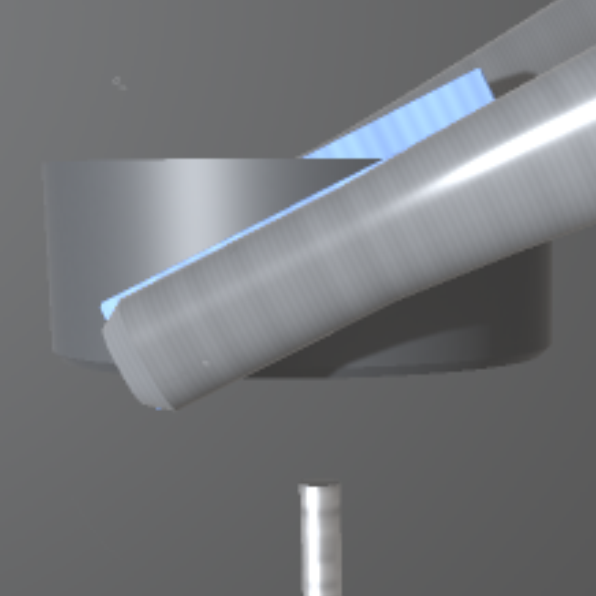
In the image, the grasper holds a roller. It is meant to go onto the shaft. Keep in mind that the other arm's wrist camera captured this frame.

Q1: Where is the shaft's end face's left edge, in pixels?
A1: x=299, y=482
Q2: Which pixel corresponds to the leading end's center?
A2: x=305, y=353
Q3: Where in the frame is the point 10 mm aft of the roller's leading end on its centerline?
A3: x=302, y=225
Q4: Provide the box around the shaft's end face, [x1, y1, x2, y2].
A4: [299, 478, 339, 486]
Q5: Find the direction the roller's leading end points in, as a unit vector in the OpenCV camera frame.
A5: [0.01, 0.98, 0.21]
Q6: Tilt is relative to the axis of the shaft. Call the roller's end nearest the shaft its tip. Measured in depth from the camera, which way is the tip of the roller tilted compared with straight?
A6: Toward the camera
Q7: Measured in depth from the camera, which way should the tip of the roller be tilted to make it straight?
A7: Away from the camera
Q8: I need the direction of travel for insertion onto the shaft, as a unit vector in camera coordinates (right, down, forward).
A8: [0.00, 0.97, 0.25]
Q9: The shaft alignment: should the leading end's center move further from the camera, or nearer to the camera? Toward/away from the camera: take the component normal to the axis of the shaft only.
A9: nearer
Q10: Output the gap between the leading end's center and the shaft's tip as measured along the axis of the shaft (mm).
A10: 8.9
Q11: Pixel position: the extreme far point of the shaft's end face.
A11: x=319, y=478
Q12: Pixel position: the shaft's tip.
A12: x=319, y=482
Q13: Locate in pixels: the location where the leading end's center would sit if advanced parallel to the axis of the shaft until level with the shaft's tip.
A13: x=308, y=463
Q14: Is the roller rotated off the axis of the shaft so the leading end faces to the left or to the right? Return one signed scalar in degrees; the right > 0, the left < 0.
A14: -0.1
